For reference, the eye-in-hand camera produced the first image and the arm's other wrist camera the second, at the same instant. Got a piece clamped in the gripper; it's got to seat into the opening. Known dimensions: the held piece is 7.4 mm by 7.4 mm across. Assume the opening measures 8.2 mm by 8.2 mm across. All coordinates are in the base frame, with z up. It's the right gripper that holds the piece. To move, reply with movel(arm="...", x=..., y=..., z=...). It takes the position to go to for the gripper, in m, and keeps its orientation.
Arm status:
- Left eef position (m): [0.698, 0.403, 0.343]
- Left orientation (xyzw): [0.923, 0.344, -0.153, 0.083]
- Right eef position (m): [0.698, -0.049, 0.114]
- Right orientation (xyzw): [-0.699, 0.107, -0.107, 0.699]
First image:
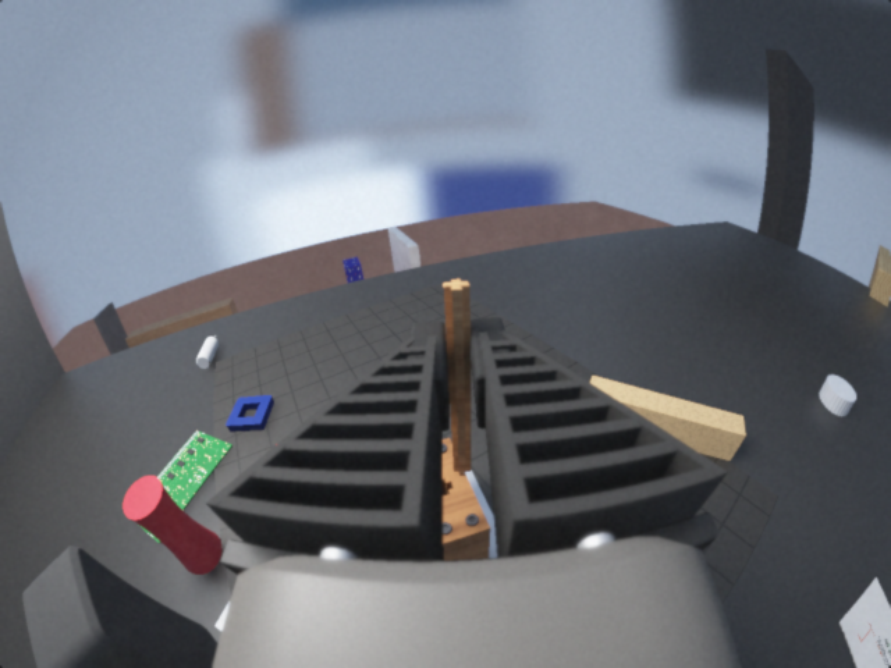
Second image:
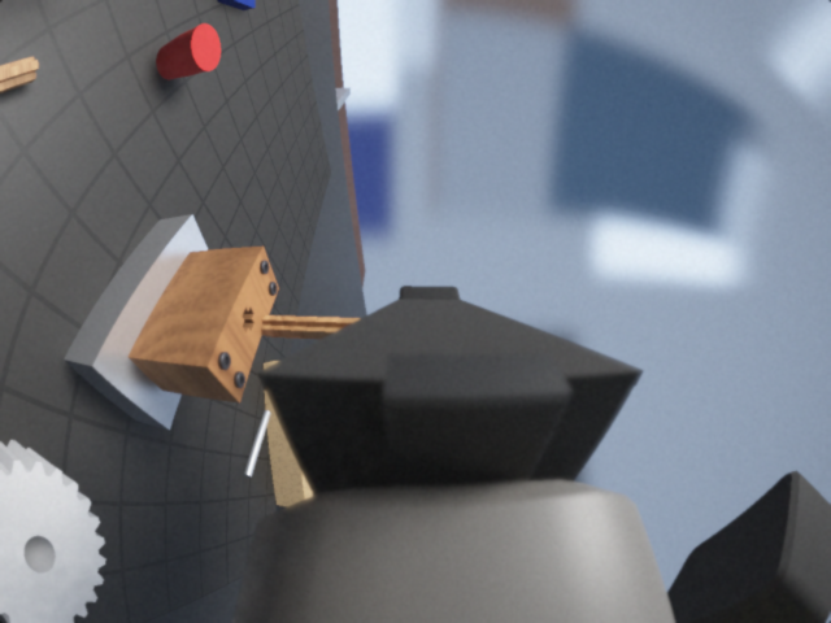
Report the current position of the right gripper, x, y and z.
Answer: [0.698, -0.049, 0.114]

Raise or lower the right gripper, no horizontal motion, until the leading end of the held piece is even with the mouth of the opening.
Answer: movel(arm="right", x=0.698, y=-0.049, z=0.114)
